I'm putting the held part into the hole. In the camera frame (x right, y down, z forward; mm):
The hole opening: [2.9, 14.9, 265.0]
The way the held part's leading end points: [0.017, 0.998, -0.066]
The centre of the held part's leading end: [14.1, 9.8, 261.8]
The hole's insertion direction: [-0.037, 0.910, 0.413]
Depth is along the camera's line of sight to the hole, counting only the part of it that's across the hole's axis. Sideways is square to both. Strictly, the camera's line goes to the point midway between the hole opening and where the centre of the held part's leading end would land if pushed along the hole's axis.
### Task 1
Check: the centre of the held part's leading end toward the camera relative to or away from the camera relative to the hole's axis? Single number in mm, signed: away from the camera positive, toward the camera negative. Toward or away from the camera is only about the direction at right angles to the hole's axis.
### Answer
-0.2
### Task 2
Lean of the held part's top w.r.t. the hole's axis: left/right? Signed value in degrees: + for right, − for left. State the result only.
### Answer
-4
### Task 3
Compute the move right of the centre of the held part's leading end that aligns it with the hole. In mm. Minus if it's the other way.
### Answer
-11.0
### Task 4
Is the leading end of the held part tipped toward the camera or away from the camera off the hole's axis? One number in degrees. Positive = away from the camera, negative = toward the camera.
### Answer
-28
